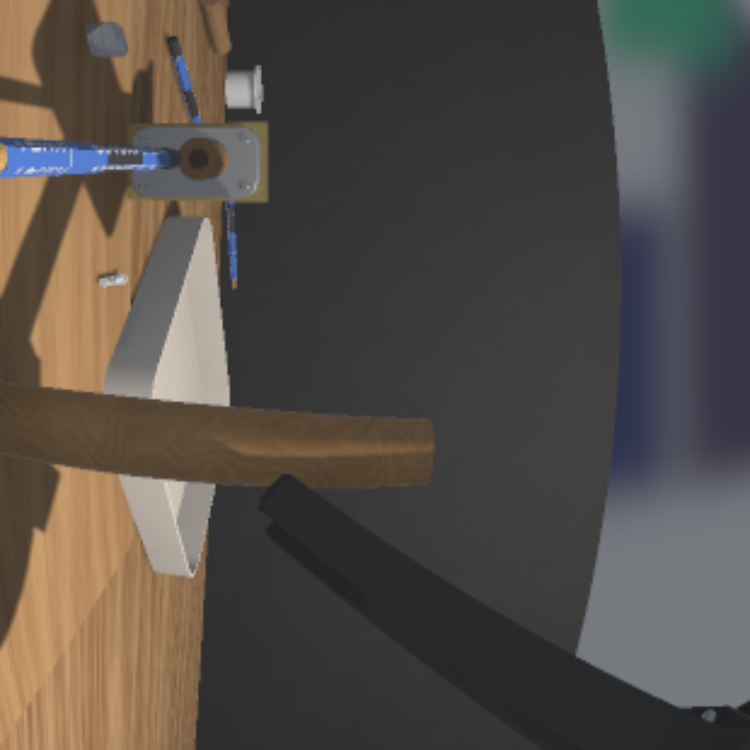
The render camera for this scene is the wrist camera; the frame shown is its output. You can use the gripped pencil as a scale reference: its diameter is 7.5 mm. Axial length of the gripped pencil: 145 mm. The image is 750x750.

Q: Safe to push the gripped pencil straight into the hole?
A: Yes. It's lined up and straight, so guide it straight in.
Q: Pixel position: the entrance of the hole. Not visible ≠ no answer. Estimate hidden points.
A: (198, 158)
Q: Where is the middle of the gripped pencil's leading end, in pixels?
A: (172, 158)
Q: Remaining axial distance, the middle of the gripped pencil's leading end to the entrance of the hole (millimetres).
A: Can't tell exactly when looking along the axis: roughly 25 to 54 mm. A side view would help.
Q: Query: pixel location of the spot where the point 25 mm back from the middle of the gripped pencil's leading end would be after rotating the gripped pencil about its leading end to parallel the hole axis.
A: (153, 158)
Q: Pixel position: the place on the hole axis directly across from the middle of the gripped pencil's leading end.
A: (173, 159)
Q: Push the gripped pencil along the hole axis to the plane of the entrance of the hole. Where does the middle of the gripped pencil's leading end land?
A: (197, 158)
